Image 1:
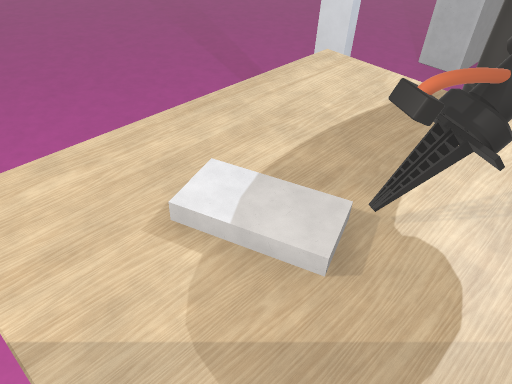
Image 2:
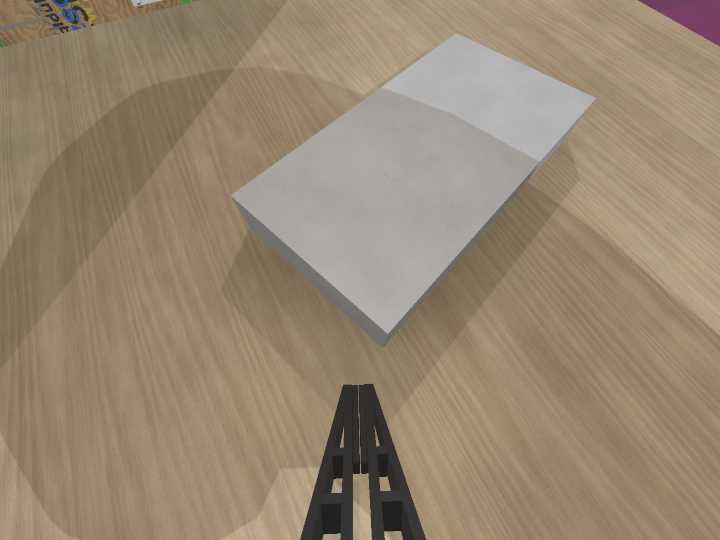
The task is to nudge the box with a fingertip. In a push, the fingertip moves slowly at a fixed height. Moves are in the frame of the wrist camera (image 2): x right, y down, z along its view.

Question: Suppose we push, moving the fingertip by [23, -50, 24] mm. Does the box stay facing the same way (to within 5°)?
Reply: Yes

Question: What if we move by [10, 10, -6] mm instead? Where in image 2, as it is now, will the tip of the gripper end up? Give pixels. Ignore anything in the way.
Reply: [387, 427]

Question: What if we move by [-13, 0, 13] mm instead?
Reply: [325, 377]

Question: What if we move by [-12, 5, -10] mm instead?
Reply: [321, 418]

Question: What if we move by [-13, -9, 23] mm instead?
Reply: [327, 347]

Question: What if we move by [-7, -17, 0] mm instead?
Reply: [337, 342]
